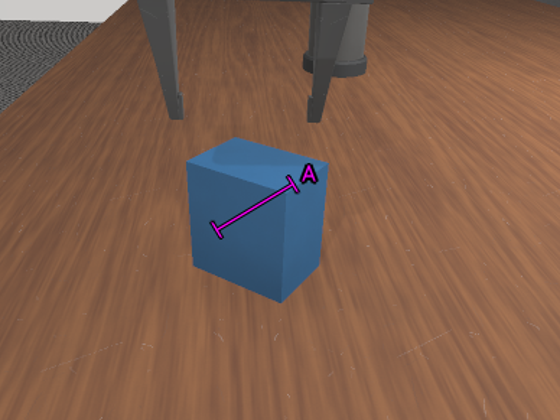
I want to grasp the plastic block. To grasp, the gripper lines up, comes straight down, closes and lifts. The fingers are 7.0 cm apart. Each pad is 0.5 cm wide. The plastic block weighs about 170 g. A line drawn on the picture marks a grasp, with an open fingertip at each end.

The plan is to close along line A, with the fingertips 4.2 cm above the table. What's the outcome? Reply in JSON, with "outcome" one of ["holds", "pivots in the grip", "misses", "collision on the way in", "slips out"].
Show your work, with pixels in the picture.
Open fingertips: [216, 230] and [292, 184]
Way in: clear.
The fingers overlap it by 2.7 cm from their tips.
Width at the pads: 4.4 cm
Once gripped, the pads press on it head-on.
Weight: about 170 g
Center of mass: [257, 217], 0.2 cm horizontally from the middle of where it's gripped
The pads can hold that.
Answer: {"outcome": "holds"}
